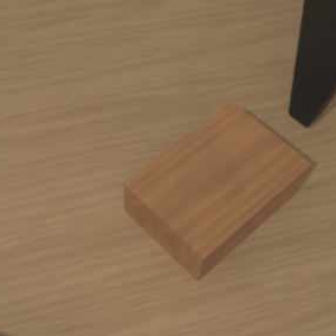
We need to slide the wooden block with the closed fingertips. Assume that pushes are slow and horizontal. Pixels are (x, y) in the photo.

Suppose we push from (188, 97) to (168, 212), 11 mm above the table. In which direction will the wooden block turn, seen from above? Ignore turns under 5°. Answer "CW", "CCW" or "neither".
CCW
